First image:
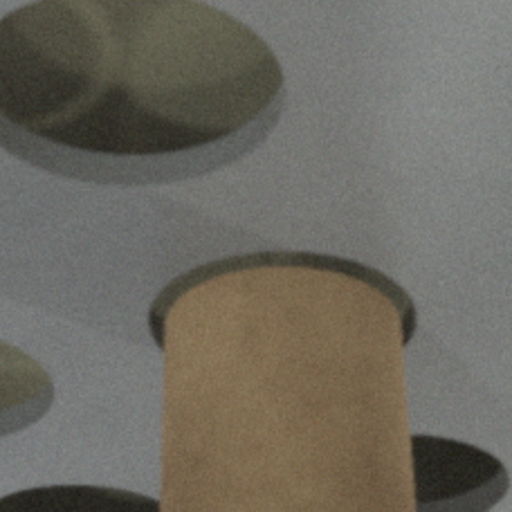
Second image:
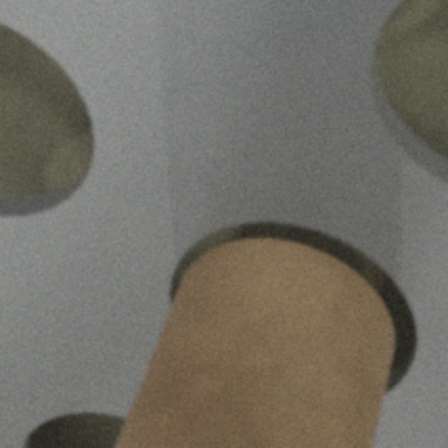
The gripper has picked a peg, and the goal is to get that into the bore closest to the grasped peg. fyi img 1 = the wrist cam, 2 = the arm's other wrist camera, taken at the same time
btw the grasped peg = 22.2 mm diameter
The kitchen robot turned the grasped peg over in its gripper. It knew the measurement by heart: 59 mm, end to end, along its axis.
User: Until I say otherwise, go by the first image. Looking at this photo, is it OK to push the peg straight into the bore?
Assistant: Yes. It's lined up and straight, so slide it straight in.
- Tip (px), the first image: (282, 329)
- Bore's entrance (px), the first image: (281, 323)
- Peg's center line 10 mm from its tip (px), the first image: (284, 428)
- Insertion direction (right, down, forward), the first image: [0.02, -0.74, 0.67]
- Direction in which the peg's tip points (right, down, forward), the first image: [0.02, -0.74, 0.67]
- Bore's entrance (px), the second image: (290, 319)
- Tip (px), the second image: (284, 324)
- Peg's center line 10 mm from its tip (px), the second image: (260, 399)
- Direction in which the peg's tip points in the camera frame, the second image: [0.28, -0.51, 0.82]
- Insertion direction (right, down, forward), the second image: [0.28, -0.51, 0.81]
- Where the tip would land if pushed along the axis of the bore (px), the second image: (284, 322)
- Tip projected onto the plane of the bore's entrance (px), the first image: (282, 327)
